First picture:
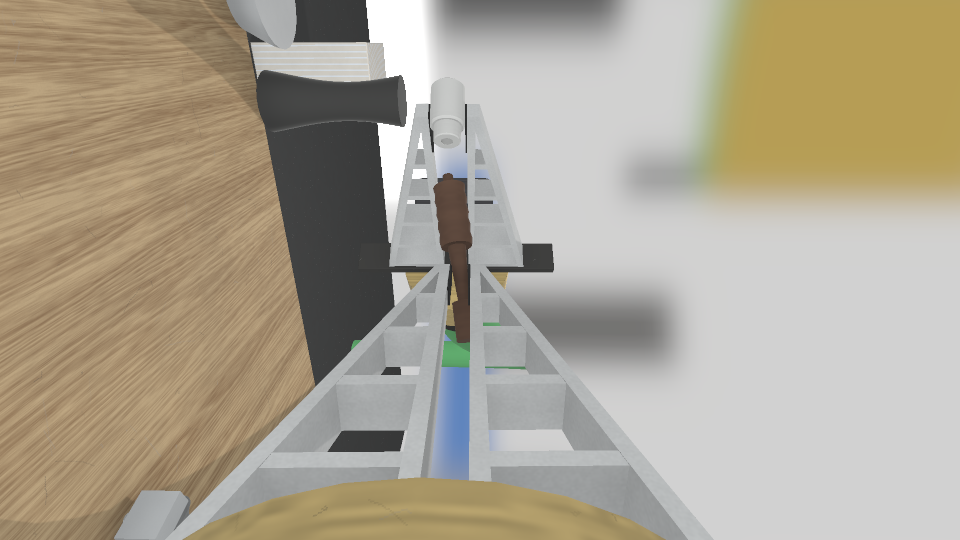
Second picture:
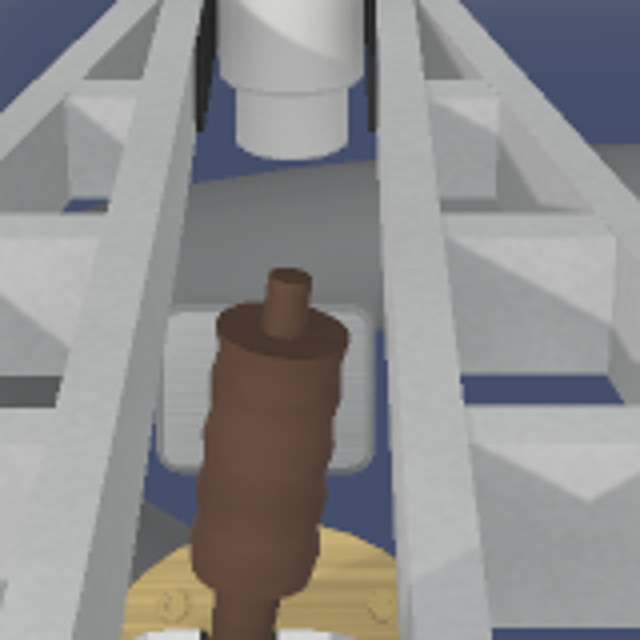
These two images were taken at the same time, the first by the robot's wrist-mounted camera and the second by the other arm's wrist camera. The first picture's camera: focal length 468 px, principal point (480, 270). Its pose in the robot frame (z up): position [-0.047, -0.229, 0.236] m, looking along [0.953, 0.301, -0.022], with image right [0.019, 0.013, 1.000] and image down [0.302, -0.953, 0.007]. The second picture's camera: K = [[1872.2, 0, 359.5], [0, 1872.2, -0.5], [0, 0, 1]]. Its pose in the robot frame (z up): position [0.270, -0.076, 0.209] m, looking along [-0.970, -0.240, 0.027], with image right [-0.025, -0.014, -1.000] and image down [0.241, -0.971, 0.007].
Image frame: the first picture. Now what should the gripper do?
Swing the grasped fitting's back end 7° to the left, pivoting on its tip. Shift the grasped fitting 8.0 mm toward the viewer. Then slide it straight in.

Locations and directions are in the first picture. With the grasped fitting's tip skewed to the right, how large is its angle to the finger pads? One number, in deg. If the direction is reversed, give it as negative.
-7
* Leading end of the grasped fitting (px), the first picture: (447, 175)
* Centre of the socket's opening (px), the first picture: (447, 141)
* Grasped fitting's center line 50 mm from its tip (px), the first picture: (463, 300)
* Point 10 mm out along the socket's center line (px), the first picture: (446, 165)
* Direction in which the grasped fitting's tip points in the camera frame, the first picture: [-0.13, -0.94, 0.30]
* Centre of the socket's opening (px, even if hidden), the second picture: (292, 143)
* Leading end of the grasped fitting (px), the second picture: (290, 275)
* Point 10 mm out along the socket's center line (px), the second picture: (292, 244)
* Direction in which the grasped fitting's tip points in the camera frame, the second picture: [0.13, -0.96, -0.24]
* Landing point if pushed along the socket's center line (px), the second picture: (290, 171)
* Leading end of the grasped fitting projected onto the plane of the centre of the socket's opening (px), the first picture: (448, 153)
